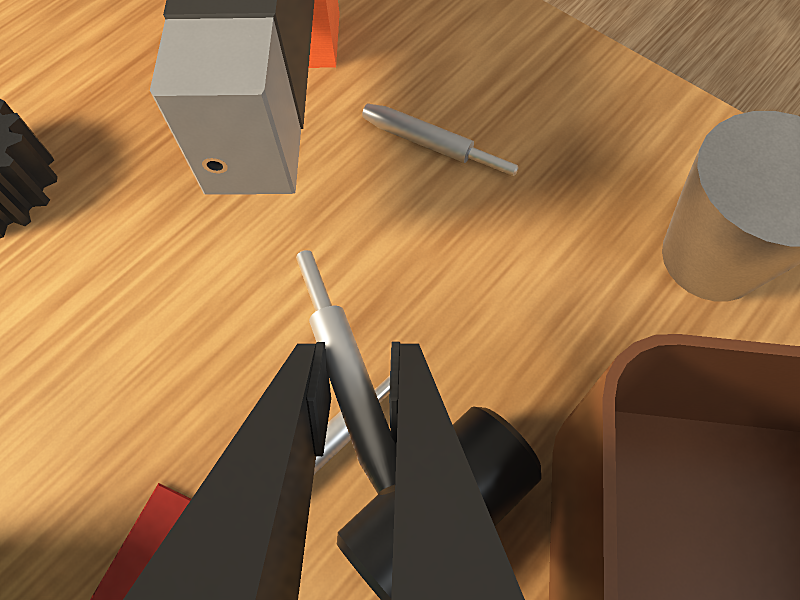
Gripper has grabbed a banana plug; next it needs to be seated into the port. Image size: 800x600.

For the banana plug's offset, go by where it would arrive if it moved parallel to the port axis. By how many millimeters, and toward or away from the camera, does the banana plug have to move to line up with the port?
9.5 mm away from the camera.
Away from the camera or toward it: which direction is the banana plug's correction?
Away from the camera.
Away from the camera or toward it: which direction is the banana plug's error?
Toward the camera.
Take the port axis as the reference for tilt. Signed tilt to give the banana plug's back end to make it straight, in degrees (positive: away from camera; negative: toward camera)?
+10°
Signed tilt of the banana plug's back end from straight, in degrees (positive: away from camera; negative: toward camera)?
-10°
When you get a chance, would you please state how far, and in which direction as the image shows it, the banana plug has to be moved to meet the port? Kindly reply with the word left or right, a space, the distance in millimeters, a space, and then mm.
left 23.8 mm
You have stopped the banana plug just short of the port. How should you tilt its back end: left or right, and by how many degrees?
Left, 19°
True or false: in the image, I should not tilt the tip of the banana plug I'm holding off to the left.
True
